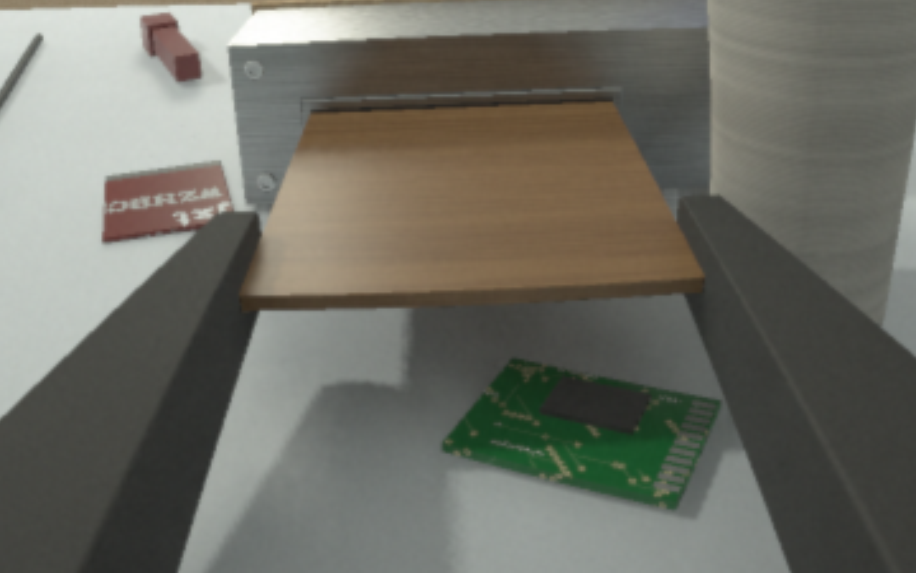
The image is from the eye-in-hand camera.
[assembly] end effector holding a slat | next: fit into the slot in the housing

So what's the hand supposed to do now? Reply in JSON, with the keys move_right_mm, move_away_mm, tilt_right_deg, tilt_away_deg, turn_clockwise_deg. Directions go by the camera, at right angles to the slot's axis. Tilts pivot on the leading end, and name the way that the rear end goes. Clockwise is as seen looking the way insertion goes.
{"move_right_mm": 0.0, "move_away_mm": 0.1, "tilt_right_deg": 0, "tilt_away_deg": 0, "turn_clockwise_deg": 0}
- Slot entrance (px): (461, 110)
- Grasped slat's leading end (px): (461, 113)
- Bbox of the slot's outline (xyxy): [309, 98, 612, 123]
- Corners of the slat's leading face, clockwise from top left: (311, 113), (611, 101), (611, 112), (312, 124)
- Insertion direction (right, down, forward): [0.00, -0.32, 0.95]
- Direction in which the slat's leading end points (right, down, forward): [-0.01, -0.32, 0.95]
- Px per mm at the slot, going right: 4.7
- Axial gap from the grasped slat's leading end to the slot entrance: 1.8 mm
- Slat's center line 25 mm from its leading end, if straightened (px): (463, 155)
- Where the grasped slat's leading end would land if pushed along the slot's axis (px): (461, 110)
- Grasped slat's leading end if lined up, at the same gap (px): (461, 113)
